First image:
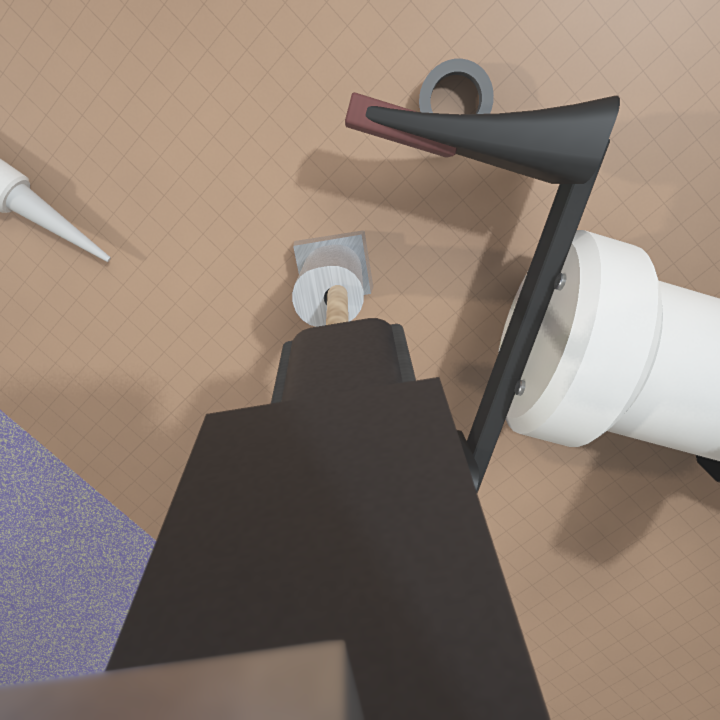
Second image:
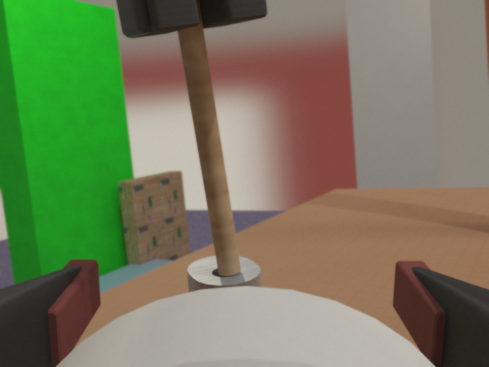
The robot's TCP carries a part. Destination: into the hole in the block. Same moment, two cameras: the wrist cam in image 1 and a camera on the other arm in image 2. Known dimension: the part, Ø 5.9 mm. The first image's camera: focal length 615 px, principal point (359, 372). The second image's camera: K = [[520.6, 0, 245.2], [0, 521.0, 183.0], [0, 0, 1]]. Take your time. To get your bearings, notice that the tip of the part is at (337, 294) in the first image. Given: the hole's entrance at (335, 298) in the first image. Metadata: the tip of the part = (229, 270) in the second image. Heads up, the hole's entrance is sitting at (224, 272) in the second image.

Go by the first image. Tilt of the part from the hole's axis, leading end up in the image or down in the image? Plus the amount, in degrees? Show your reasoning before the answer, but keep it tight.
Leading end at (337, 294)
20 mm back along its center line: (337, 318)
If it were straight, that would be at (335, 310)
The difference has a component of 7.9 px down in the image
At about 3.66 px/mm, that's 7.9 / 3.66 = 2.2 mm
Its tail end leans asin(2.2 / 20) = 6° that way, so its leading end points up in the image
=> 6 deg up

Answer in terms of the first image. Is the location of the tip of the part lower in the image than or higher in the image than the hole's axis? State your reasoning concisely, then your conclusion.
Leading end at (337, 294), hole at (335, 298)
Gap along the axis ≈ 0.5 mm
Pushed straight in, it lands at (337, 294)
Its miss has a component of 4.0 px up in the image
Scale that way ≈ 3.31 px/mm
Offset = 4.0 / 3.31 = 1.2 mm
=> higher
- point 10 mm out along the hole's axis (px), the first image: (334, 306)
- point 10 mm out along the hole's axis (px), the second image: (222, 235)
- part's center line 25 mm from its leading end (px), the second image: (214, 179)
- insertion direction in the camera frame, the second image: [0.04, 0.97, 0.22]
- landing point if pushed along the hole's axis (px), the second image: (229, 272)

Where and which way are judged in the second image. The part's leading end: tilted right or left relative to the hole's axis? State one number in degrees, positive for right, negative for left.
6
